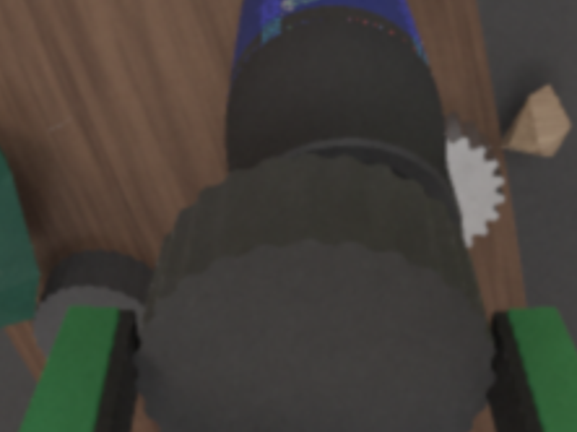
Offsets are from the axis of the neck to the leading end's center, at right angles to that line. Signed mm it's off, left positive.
6 mm
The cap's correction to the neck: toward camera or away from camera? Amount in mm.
Away from camera, 9 mm.
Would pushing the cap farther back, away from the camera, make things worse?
No
